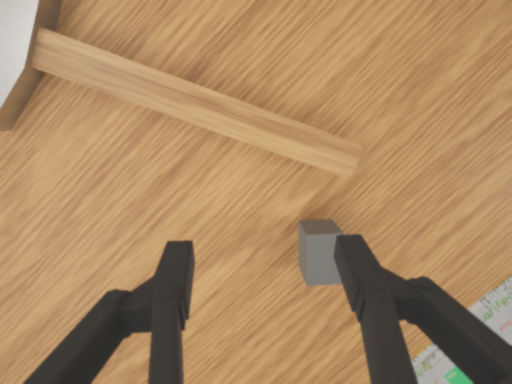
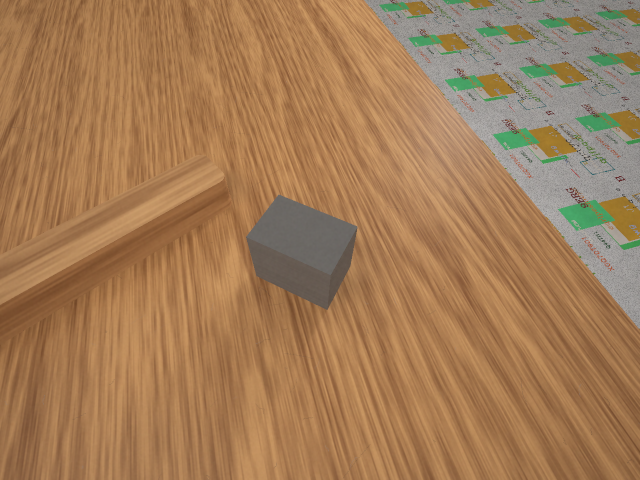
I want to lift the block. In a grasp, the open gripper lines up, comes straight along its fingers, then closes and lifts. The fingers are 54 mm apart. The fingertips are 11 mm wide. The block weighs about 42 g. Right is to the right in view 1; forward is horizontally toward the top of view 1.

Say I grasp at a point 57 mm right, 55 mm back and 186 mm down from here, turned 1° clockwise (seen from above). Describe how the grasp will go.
A finger hits the table on the way in.
